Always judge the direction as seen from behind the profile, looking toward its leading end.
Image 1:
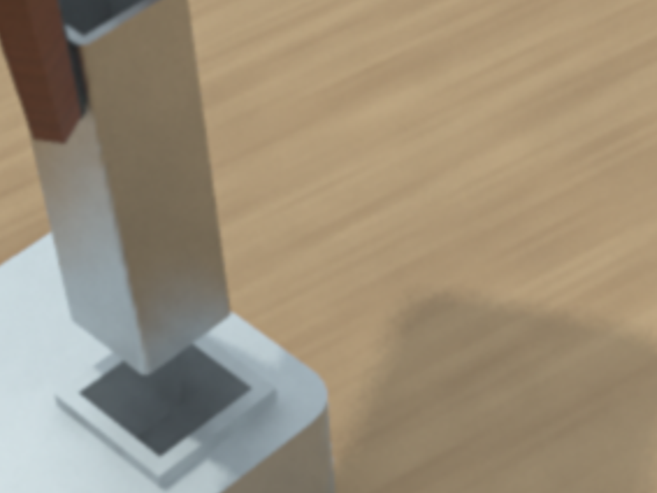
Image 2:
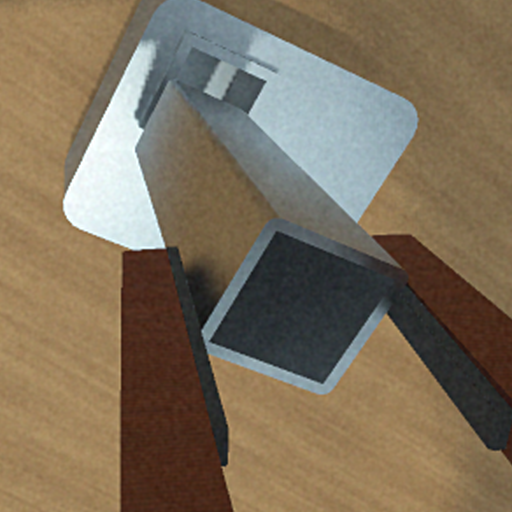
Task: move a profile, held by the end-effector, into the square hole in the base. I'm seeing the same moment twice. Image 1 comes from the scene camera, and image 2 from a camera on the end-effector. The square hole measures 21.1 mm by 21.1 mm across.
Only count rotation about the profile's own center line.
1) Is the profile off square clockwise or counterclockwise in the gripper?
clockwise
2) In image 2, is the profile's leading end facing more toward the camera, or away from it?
away
